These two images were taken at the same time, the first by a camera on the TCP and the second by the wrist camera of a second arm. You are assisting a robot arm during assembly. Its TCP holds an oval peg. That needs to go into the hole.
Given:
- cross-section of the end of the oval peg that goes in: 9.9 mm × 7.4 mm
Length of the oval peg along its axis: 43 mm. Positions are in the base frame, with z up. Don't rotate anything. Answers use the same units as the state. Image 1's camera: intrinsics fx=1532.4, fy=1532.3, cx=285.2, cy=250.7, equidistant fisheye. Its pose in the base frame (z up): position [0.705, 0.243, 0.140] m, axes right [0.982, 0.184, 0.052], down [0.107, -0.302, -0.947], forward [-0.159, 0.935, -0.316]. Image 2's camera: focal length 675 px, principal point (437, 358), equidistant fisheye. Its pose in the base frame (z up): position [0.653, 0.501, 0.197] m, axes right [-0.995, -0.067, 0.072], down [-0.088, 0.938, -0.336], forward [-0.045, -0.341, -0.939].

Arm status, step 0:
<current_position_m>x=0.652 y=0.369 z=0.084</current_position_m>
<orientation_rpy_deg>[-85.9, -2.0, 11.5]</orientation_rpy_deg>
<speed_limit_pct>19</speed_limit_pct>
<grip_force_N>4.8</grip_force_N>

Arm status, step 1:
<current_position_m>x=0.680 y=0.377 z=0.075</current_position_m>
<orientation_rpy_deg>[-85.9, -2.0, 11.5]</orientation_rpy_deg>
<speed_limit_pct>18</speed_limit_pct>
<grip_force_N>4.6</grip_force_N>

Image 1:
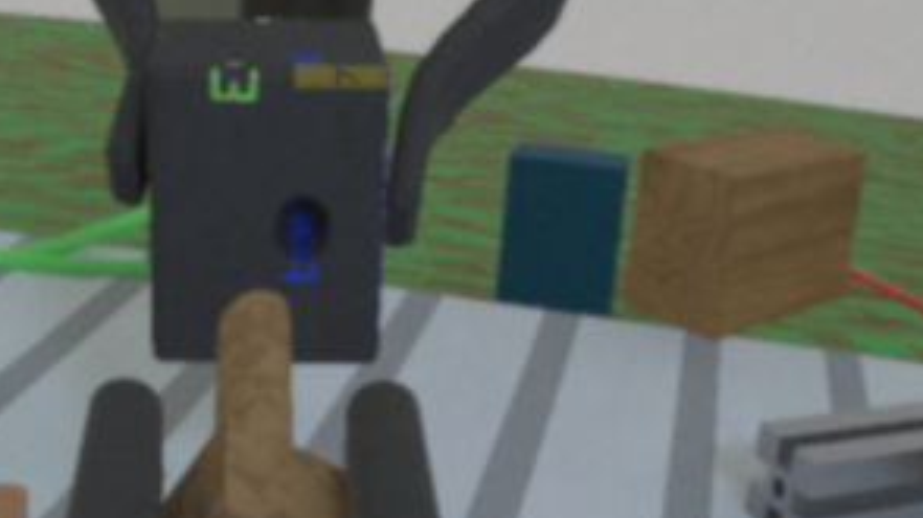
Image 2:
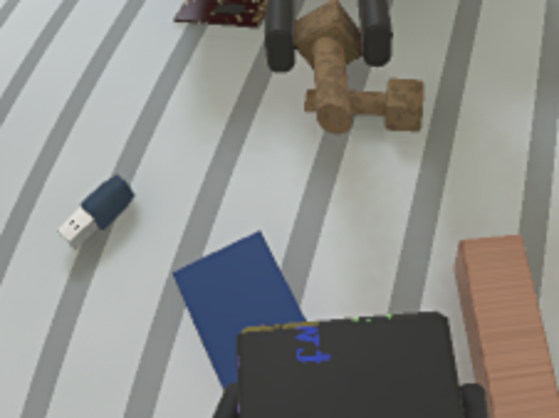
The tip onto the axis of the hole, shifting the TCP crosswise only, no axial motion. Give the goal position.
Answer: x=0.687 y=0.379 z=0.064
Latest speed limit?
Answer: 18%
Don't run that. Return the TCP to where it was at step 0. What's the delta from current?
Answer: x=-0.028 y=-0.008 z=0.009
